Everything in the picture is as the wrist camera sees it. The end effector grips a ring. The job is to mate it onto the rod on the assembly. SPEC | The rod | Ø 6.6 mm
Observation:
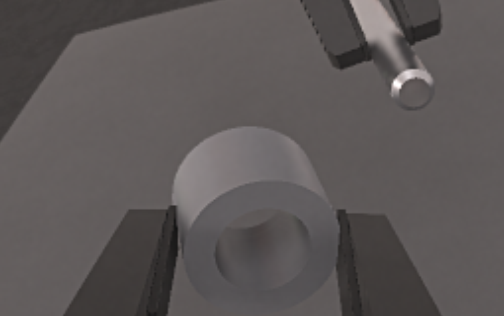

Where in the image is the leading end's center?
(244, 190)

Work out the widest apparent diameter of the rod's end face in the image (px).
32

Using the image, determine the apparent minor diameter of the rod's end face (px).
29

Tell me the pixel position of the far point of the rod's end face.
(418, 106)

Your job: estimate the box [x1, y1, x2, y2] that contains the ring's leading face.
[172, 125, 314, 250]

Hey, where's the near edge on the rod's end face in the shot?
(411, 78)

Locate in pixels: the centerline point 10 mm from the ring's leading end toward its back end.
(255, 226)

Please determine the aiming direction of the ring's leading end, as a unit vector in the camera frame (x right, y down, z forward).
[-0.14, -0.59, 0.80]

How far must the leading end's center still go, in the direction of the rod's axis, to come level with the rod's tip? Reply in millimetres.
1.5 mm

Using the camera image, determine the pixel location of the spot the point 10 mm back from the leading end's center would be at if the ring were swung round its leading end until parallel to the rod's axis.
(246, 223)

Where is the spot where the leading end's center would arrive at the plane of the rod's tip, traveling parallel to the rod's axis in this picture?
(243, 186)

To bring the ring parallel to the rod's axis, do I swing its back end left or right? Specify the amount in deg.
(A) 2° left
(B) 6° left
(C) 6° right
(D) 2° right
B

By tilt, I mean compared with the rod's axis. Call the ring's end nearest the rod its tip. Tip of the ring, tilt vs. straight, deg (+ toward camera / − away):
5°

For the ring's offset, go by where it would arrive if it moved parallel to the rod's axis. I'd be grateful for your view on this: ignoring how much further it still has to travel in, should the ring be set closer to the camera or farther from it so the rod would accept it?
closer

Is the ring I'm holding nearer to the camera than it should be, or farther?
It's farther than it should be.
